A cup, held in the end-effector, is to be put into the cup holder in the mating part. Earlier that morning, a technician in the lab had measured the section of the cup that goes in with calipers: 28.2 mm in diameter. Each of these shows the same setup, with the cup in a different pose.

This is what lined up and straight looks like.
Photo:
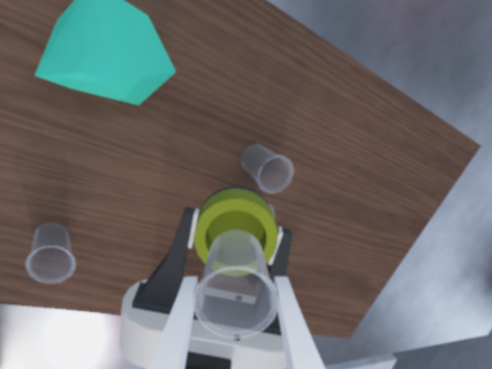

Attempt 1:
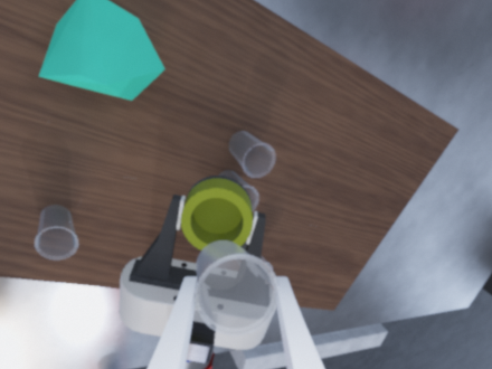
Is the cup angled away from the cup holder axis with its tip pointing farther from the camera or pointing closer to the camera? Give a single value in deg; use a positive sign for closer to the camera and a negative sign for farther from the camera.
-17
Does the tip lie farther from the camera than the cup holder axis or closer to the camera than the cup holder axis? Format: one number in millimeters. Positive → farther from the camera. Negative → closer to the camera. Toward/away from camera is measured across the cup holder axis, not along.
-2.0

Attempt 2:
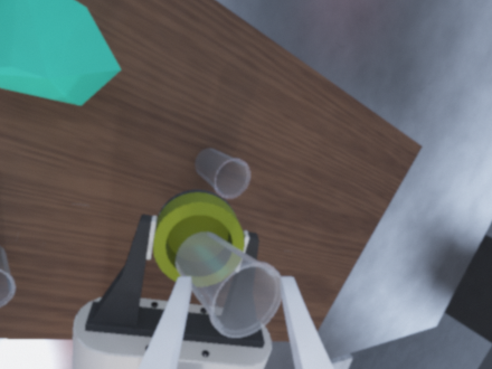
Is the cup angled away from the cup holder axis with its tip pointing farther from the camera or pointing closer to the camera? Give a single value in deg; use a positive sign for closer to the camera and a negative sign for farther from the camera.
4
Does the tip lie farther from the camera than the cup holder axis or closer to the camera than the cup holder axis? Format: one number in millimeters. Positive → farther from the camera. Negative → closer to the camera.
3.5

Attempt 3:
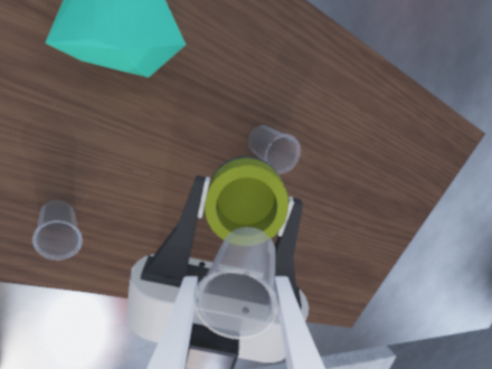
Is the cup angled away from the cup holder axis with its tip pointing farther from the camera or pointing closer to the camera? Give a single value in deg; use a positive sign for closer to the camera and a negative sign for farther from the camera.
3
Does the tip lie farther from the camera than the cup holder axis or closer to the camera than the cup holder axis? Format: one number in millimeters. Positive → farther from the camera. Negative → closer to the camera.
14.8

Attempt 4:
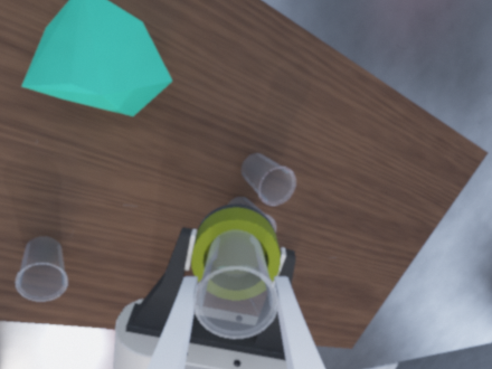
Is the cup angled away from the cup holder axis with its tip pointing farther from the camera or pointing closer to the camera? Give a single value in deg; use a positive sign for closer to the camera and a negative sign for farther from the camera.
0
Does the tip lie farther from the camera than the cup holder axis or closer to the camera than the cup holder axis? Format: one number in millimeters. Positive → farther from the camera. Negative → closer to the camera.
-5.6

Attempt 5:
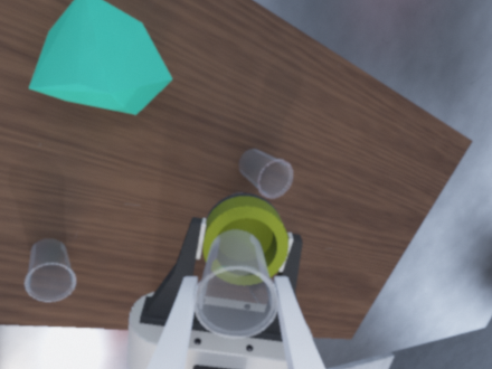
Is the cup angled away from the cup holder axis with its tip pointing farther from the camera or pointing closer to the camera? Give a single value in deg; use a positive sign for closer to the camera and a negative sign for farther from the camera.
0
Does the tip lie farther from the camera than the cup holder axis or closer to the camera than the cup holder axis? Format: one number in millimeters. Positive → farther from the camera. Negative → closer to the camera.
-2.7
